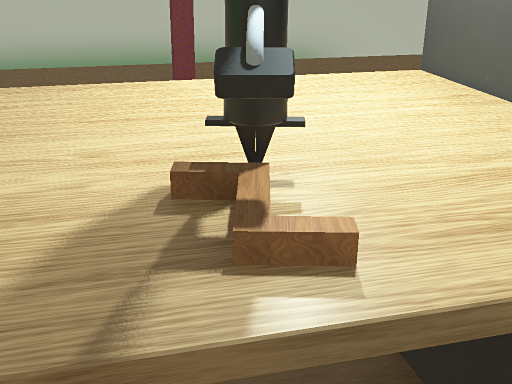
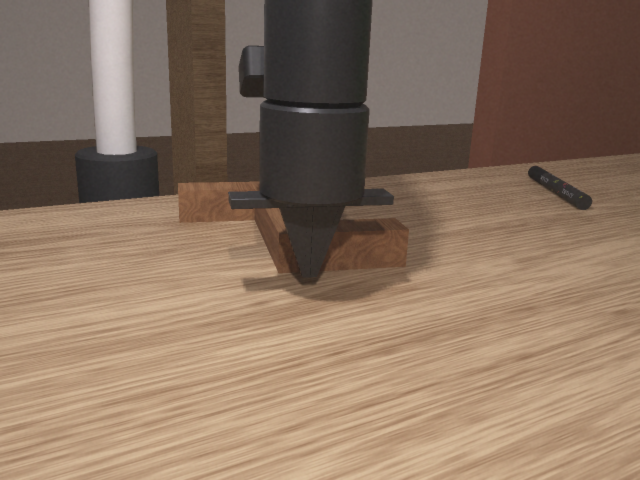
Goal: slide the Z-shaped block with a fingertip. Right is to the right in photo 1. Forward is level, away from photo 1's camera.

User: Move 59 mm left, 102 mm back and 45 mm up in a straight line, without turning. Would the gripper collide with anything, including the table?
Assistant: Yes
